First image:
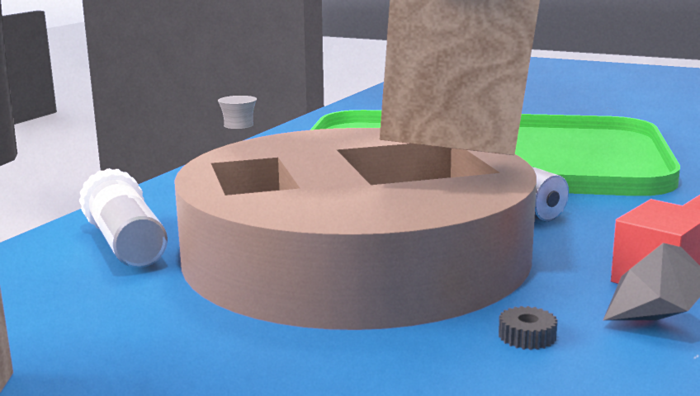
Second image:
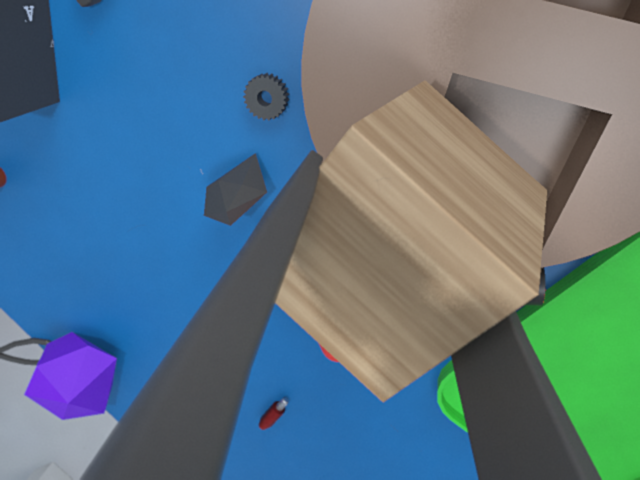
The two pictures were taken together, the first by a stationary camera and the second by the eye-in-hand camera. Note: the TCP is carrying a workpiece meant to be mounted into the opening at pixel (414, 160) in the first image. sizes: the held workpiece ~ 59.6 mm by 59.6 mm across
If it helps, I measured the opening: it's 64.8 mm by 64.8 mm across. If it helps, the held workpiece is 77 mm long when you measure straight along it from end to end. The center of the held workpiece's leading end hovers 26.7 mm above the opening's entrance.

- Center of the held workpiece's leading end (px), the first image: (450, 120)
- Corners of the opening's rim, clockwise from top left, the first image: (336, 149), (451, 139), (500, 172), (370, 185)
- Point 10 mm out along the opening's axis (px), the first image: (414, 141)
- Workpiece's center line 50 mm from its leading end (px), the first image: (462, 16)
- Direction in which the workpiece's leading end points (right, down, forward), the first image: [-0.05, 0.86, 0.51]
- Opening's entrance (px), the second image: (500, 167)
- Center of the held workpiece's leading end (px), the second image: (431, 189)
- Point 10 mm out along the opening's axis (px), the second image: (502, 175)
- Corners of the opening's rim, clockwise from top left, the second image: (452, 72), (612, 114), (542, 250), (406, 211)
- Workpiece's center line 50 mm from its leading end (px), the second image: (396, 241)
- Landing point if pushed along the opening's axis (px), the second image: (432, 166)
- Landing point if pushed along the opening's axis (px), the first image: (449, 174)
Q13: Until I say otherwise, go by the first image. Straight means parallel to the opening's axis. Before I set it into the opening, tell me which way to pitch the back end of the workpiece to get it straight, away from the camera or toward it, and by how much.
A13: Away from the camera by 11°
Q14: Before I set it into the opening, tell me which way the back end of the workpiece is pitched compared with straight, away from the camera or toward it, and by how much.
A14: Toward the camera by 11°
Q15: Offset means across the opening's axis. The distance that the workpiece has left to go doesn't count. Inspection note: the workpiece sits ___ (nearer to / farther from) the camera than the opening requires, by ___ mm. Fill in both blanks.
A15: Nearer to, 23.3 mm
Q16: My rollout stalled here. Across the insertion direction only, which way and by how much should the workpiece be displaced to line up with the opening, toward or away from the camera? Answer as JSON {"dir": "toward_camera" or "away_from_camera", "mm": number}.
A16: {"dir": "away_from_camera", "mm": 23.3}
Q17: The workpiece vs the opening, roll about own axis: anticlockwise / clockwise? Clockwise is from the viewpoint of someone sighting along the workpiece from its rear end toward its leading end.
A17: Clockwise
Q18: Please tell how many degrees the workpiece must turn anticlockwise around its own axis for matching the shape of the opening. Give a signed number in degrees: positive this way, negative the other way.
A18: 24
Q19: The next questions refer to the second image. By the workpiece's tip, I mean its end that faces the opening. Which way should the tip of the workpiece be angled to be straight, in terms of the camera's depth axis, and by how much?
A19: Toward the camera, 5°
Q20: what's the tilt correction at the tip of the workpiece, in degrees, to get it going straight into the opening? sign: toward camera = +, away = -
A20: +5°
